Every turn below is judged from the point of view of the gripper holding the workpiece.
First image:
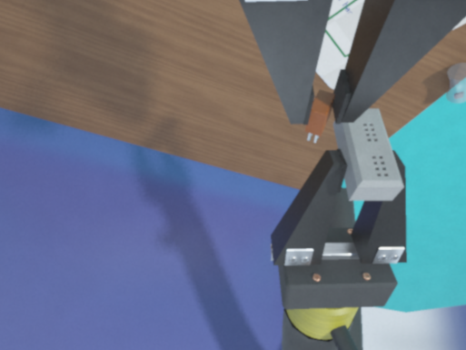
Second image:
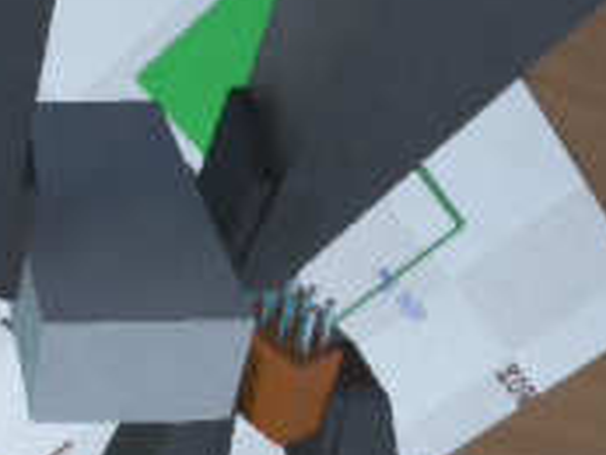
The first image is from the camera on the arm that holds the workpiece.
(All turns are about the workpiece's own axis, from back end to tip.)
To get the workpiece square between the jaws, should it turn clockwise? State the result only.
no
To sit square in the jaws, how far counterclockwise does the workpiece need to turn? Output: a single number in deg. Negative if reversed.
26
